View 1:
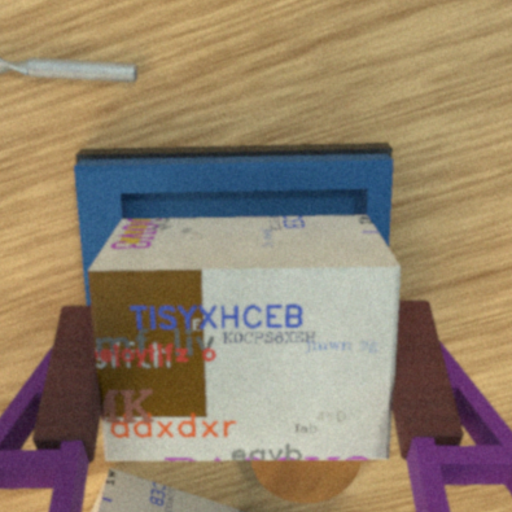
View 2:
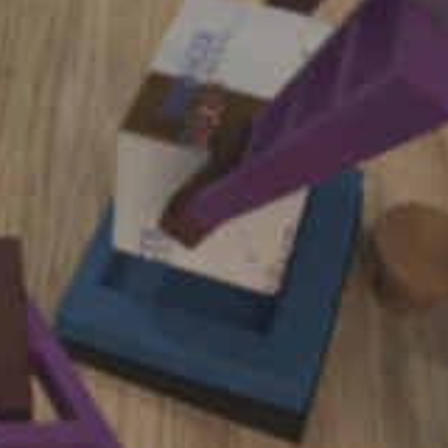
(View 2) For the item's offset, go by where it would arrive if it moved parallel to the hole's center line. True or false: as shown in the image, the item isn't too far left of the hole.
True
